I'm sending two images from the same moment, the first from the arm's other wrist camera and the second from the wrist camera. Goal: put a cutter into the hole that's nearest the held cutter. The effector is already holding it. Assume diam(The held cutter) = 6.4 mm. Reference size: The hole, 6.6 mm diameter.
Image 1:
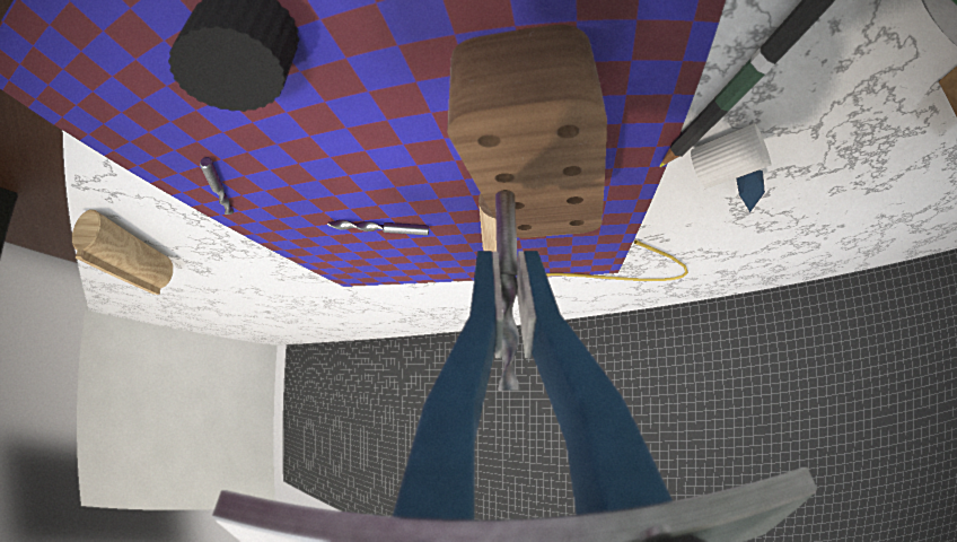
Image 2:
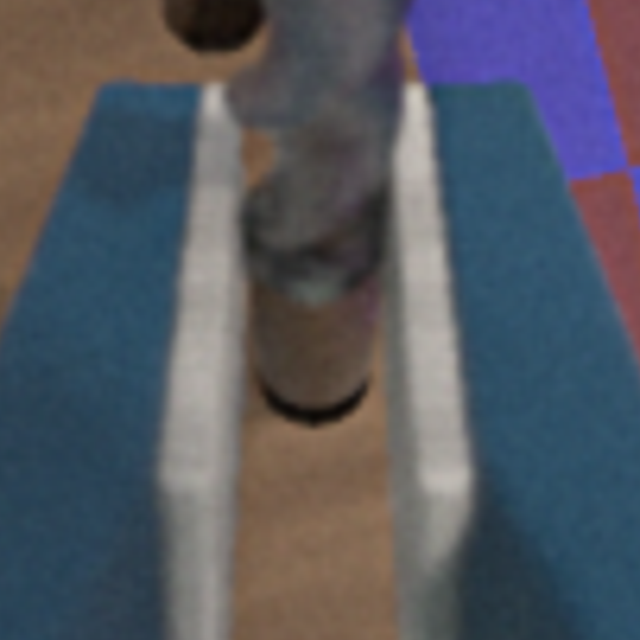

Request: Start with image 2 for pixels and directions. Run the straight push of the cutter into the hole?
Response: Yes. It's lined up and straight, so guide it straight in.
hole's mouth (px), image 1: [504, 178]
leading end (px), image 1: [505, 193]
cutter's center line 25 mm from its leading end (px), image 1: [507, 266]
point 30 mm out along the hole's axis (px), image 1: [506, 264]
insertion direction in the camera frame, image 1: [0.00, -0.96, 0.28]
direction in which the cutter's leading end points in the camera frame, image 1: [0.00, -0.96, 0.29]
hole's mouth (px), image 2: [313, 369]
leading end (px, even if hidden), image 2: [314, 350]
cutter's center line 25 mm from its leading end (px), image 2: [314, 241]
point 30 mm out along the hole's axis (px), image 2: [315, 243]
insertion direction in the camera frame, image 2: [0.00, 0.40, 0.92]
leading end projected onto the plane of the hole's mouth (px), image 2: [314, 370]
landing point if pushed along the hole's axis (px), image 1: [504, 177]
